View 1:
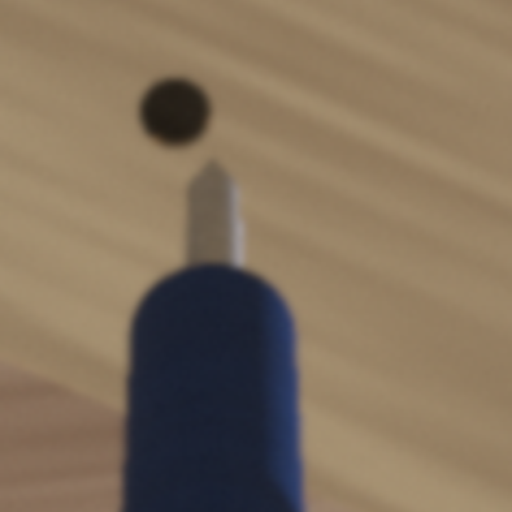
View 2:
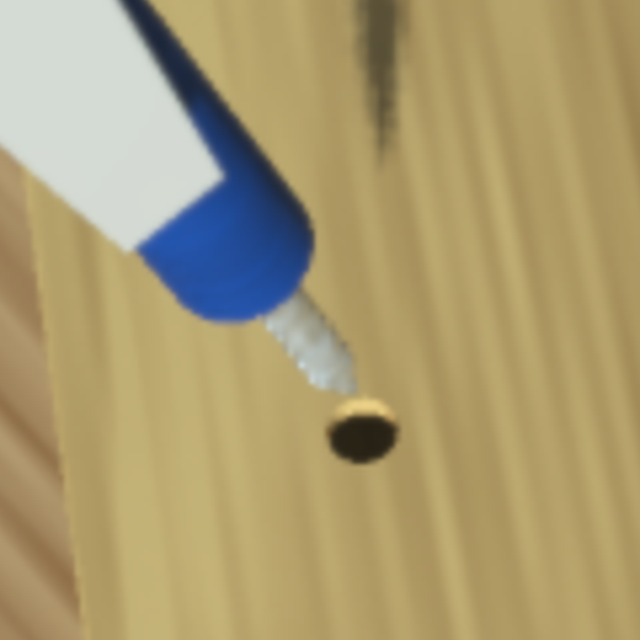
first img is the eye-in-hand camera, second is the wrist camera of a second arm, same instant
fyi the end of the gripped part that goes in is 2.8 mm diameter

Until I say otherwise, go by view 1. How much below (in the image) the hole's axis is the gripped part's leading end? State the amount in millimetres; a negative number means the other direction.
+1.1
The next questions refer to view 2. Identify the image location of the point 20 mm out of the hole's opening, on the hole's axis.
(335, 259)
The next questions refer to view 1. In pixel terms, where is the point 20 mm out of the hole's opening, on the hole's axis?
(187, 184)
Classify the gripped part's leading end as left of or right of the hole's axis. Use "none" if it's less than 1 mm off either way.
right
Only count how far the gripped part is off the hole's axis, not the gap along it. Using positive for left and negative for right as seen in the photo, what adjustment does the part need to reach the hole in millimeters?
+1.7 mm
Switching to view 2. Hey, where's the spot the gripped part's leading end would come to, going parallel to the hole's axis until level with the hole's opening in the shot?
(363, 463)
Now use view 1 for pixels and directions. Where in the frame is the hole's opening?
(175, 113)
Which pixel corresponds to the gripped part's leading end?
(212, 161)
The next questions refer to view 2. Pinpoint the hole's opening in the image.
(362, 431)
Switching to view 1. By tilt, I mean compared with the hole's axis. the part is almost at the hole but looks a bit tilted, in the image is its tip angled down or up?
its tip is angled up.
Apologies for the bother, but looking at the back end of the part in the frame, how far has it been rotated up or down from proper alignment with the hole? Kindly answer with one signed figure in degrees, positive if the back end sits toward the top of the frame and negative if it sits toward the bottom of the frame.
-13°
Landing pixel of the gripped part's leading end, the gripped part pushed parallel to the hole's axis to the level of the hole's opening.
(205, 131)
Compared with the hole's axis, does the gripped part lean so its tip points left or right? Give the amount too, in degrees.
right, 2°
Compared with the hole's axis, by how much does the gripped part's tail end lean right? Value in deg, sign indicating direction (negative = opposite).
-2
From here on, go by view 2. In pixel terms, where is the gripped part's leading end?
(352, 391)
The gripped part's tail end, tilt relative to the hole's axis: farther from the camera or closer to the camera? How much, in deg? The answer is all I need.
closer, 4°
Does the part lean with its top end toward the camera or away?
toward
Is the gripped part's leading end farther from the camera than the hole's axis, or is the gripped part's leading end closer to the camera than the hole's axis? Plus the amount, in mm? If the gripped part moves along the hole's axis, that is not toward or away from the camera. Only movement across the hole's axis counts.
closer, 2.0 mm
